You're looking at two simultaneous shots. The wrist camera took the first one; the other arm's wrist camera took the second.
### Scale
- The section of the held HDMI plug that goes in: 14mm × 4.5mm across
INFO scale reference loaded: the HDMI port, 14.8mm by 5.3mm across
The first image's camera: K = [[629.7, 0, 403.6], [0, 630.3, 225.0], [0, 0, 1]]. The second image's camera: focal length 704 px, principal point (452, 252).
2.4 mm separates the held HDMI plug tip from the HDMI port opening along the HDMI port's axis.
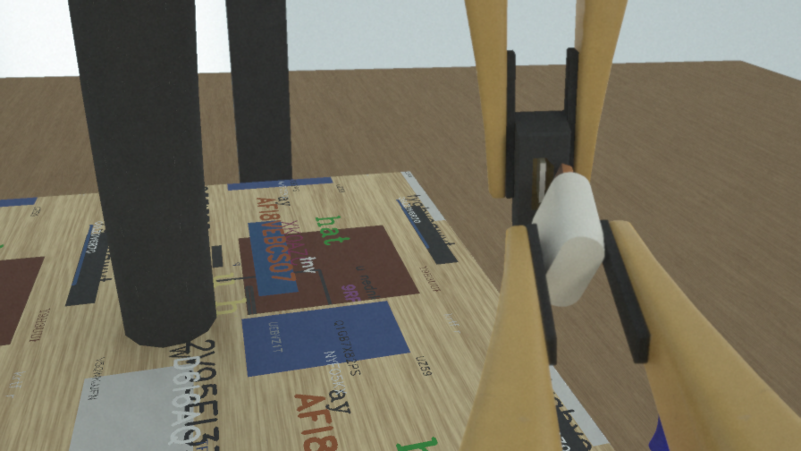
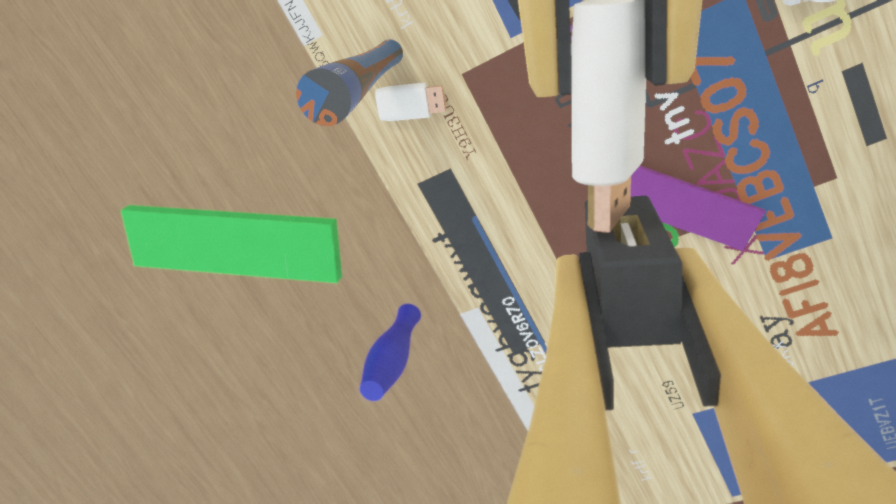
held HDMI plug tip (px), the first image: (557, 189)
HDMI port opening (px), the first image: (542, 184)
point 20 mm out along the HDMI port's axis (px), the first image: (550, 223)
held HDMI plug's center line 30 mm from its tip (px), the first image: (568, 253)
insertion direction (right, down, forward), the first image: [0.10, -0.50, 0.86]
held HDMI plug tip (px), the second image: (607, 218)
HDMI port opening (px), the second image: (628, 230)
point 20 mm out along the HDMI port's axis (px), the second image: (626, 120)
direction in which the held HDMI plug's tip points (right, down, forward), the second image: [0.07, 0.92, 0.38]
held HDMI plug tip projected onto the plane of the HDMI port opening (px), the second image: (608, 231)
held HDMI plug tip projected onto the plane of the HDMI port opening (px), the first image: (556, 185)
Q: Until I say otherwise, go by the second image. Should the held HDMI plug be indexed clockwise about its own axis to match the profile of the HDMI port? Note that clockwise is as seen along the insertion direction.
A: no
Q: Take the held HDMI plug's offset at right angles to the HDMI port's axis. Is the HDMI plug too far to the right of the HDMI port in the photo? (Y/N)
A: N
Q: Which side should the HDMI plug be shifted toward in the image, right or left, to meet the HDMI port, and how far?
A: Right, 3.6 mm
